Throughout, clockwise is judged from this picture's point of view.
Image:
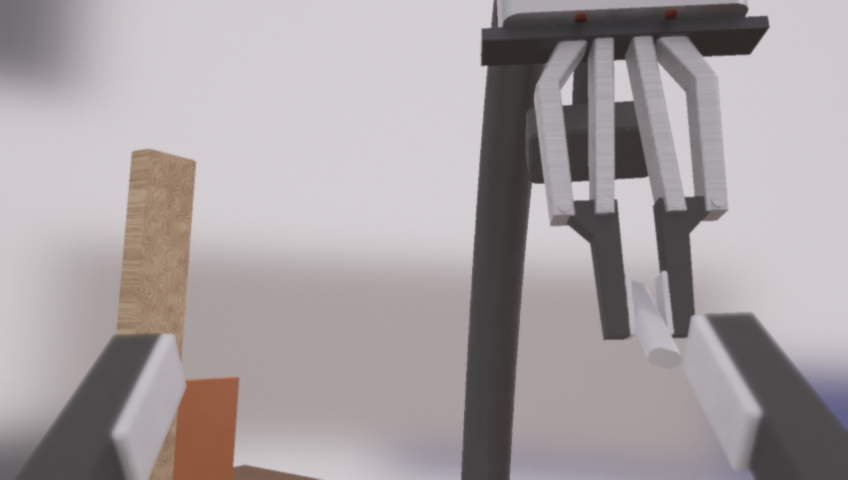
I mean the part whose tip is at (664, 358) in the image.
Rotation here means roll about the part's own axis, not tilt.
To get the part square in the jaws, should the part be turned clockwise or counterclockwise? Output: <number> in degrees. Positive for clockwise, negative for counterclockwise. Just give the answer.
-18.7
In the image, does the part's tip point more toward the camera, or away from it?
Toward
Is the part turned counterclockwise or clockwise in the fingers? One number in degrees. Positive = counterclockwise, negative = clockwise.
-18.7
